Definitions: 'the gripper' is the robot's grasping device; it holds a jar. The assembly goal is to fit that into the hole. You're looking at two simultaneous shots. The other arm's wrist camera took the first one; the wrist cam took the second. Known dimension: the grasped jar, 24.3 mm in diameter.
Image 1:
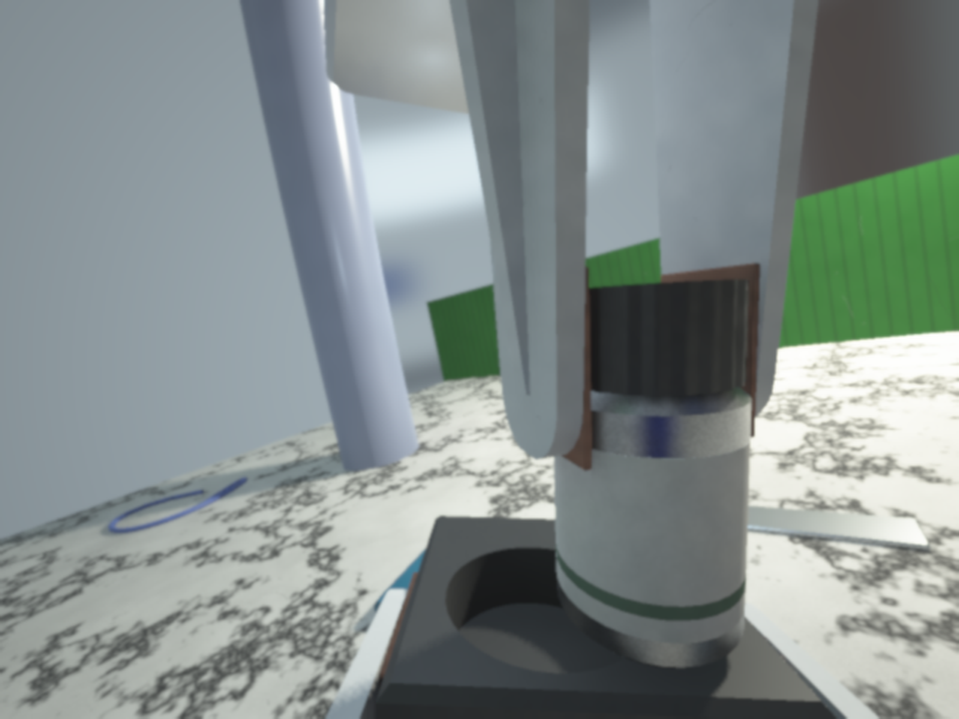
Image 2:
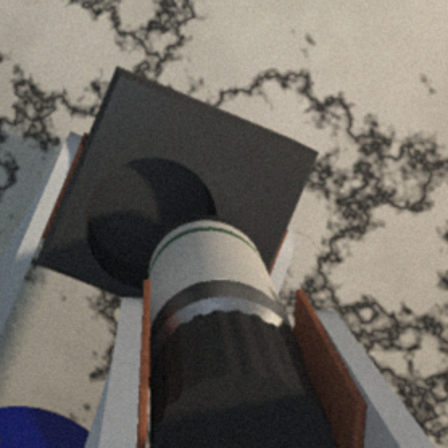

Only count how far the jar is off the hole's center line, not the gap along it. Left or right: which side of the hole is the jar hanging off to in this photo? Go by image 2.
right

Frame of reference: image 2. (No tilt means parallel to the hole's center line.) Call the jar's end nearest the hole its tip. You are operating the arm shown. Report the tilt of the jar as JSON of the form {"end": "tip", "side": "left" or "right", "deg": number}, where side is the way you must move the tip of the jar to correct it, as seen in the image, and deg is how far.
{"end": "tip", "side": "left", "deg": 6}

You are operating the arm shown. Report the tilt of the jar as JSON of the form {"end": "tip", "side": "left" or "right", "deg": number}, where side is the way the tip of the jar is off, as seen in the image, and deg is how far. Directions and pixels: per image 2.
{"end": "tip", "side": "right", "deg": 6}

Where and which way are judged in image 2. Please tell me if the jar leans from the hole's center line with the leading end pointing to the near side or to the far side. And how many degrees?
1° to the near side

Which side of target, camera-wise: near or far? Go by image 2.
Far.

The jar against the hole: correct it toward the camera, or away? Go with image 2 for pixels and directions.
toward the camera
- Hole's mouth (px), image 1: [542, 595]
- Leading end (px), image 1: [643, 607]
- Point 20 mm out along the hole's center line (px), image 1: [545, 467]
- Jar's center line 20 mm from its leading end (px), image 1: [643, 473]
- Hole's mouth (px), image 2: [151, 223]
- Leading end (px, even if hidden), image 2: [203, 264]
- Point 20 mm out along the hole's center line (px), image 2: [160, 267]
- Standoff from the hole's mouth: 1.2 mm
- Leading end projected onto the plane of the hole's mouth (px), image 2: [202, 261]
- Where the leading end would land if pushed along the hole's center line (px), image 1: [643, 615]
